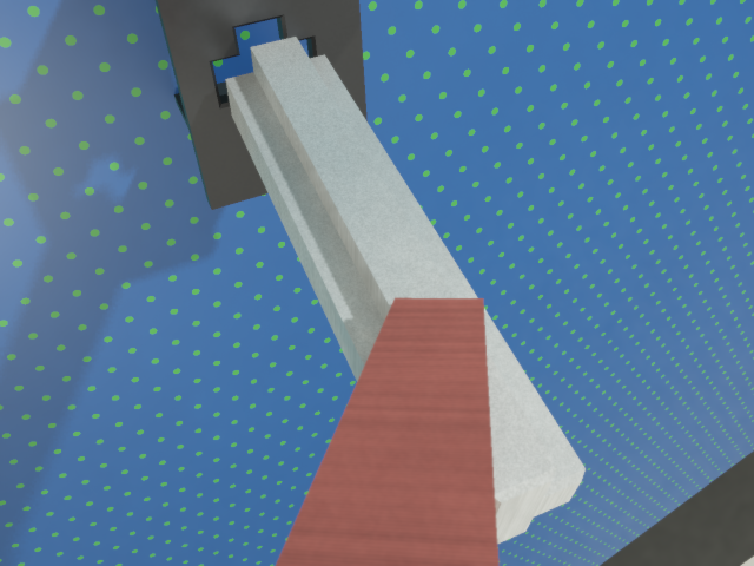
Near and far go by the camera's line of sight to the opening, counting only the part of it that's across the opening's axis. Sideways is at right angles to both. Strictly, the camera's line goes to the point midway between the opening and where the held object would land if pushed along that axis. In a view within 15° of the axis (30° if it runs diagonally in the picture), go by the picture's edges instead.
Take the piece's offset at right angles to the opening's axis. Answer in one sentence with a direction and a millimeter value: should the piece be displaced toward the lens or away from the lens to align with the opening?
It should be displaced 1.6 mm toward the lens.
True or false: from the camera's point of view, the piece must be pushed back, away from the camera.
False
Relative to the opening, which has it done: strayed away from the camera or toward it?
away
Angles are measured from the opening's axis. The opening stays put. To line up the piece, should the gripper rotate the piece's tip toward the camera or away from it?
Rotate the tip 9° away from the camera.
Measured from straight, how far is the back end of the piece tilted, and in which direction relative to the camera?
9°, away from the camera
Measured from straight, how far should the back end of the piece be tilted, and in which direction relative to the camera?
9°, toward the camera
